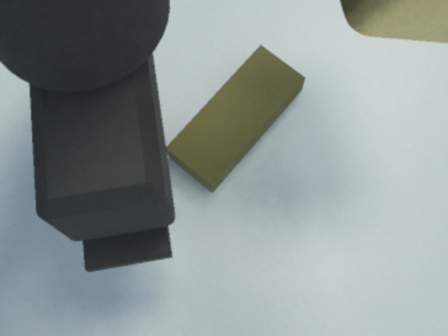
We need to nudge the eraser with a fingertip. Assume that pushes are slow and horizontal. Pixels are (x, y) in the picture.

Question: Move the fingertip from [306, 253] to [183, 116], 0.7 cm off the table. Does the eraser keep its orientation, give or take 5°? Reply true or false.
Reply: false
